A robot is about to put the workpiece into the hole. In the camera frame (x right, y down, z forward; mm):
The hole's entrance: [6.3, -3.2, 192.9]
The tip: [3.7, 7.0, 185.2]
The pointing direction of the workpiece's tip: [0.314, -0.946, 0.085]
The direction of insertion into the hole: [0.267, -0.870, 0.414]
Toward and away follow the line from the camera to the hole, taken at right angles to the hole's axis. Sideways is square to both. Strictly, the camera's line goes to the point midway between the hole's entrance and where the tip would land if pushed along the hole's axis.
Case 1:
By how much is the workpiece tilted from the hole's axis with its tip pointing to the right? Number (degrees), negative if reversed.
1.9
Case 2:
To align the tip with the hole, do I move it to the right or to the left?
Left
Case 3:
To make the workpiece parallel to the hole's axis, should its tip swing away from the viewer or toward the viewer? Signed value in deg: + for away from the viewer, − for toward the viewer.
19.5
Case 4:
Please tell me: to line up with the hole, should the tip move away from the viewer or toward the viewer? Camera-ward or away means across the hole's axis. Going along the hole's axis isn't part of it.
Away
